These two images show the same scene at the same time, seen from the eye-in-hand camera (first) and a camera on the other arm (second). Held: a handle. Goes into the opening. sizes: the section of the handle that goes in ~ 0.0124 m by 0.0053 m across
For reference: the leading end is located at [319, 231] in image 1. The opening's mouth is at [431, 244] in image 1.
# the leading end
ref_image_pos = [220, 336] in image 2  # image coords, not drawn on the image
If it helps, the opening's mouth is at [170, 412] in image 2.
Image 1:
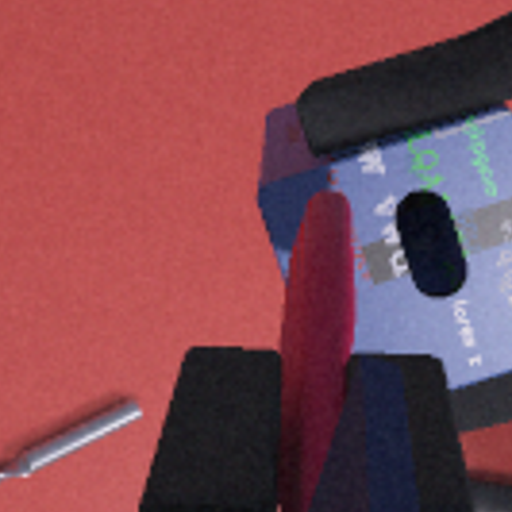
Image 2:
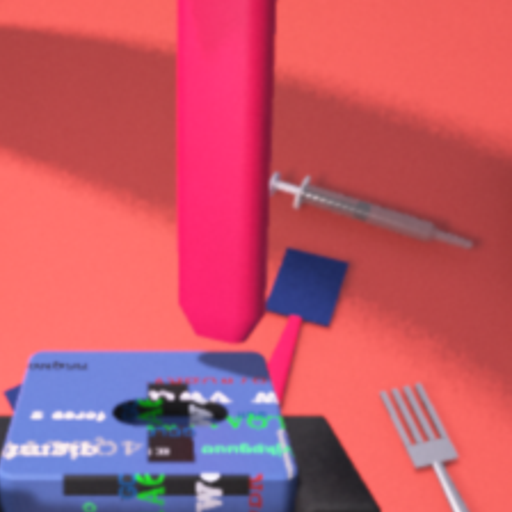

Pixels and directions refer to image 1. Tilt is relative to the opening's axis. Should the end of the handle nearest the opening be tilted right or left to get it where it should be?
left
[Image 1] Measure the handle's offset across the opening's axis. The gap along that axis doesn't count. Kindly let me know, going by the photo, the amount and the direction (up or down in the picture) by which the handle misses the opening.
Up, 3 mm
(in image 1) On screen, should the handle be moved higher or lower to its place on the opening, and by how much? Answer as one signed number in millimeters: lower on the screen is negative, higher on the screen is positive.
-3 mm
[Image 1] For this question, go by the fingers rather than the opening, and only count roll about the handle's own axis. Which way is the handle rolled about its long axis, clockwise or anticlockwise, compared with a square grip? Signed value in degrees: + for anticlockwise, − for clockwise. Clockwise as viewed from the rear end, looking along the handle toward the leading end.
-15.3
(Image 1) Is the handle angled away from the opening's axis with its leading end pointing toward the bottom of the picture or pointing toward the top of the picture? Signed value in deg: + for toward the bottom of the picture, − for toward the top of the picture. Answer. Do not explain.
-1.5
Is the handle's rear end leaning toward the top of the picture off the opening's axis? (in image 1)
no
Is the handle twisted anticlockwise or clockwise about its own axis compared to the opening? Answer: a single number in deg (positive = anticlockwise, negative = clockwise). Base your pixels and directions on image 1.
-35.7
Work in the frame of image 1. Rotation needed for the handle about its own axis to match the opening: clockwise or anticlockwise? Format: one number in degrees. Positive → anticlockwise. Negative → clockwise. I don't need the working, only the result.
35.7
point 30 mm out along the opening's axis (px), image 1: [456, 307]
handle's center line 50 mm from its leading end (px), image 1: [314, 364]
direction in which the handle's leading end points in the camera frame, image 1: [0.02, -0.27, 0.96]
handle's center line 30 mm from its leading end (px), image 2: [224, 99]
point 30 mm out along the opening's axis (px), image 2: [173, 164]
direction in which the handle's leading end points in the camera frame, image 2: [0.02, 0.92, 0.39]
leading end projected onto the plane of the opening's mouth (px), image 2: [219, 369]
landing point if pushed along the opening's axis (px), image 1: [319, 223]
